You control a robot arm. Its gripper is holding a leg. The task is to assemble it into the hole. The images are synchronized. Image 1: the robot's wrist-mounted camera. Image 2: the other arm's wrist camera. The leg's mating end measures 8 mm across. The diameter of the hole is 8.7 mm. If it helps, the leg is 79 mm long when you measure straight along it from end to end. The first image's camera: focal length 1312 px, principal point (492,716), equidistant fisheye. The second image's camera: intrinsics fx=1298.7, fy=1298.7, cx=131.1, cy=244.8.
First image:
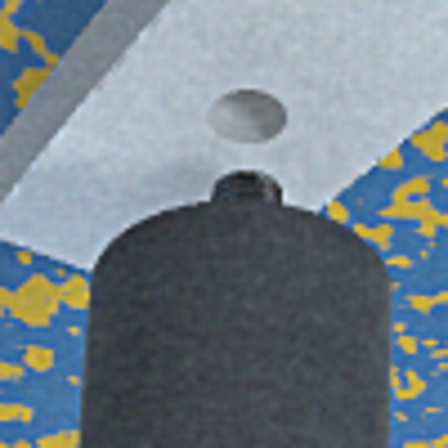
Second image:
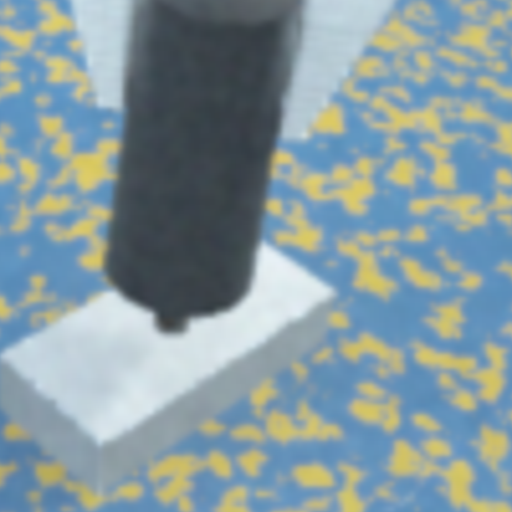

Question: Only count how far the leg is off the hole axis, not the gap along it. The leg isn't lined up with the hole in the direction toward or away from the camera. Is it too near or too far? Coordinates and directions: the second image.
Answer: Too near
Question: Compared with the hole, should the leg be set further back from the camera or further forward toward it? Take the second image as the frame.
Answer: Further back
